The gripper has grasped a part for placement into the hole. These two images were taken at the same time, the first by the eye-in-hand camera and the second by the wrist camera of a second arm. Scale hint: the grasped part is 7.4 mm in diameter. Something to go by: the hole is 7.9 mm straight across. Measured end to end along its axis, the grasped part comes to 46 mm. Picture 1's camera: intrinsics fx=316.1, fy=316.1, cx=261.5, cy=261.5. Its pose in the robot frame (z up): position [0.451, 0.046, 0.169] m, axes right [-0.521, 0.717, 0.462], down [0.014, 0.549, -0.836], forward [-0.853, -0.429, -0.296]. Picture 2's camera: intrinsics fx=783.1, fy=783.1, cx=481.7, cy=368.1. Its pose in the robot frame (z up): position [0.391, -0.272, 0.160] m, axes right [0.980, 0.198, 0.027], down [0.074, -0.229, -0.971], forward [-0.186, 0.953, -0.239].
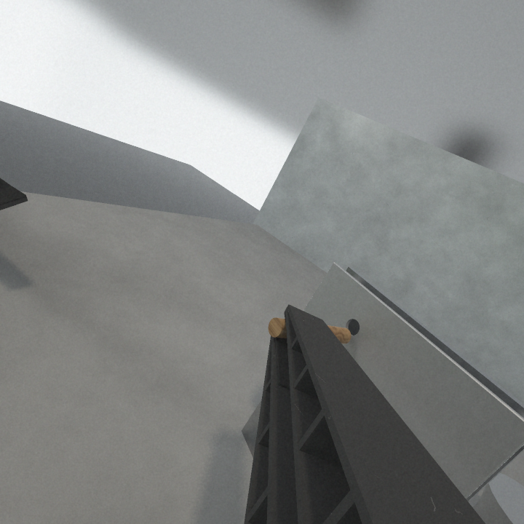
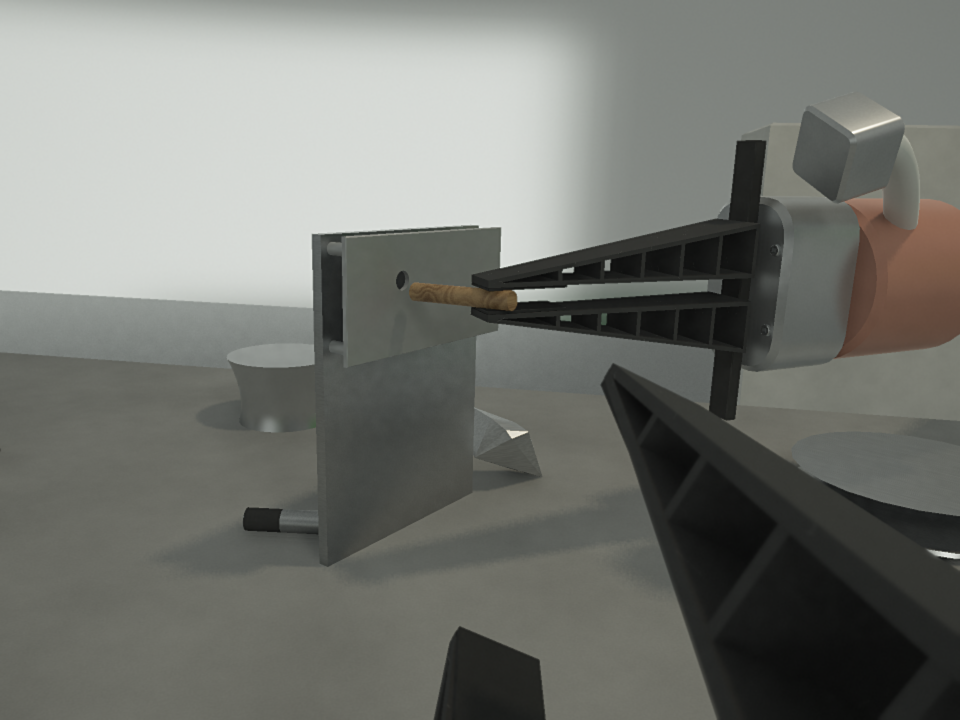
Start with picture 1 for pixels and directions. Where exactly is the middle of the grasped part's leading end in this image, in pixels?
(344, 335)
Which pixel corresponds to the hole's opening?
(352, 327)
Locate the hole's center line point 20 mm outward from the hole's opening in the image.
(325, 323)
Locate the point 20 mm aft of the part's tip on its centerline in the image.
(317, 332)
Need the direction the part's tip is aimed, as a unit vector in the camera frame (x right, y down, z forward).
[0.74, 0.22, 0.63]
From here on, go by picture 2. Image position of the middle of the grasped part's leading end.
(414, 291)
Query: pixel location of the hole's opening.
(402, 280)
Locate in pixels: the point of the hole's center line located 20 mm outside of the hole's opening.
(441, 285)
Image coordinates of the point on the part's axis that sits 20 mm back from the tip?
(455, 295)
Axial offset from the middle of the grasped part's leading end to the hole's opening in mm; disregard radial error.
4.8 mm
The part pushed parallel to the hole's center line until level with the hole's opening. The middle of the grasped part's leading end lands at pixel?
(405, 290)
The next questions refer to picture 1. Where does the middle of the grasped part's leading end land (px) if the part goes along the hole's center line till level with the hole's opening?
(350, 336)
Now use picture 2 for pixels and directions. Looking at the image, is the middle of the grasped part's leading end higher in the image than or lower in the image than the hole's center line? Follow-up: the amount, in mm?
3.8 mm lower
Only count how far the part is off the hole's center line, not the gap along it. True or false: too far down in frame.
True
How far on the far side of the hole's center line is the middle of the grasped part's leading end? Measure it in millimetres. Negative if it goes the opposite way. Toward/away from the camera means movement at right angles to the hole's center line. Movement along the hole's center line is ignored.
2.7
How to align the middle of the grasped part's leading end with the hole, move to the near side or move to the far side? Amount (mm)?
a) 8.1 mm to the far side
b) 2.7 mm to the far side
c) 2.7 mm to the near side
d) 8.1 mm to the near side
c
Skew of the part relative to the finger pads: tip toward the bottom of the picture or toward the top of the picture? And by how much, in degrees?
2° down
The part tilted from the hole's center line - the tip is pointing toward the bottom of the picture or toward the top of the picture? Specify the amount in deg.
2° down
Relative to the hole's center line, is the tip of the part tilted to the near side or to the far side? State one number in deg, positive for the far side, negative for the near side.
-2
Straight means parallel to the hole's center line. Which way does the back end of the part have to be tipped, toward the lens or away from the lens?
Toward the lens
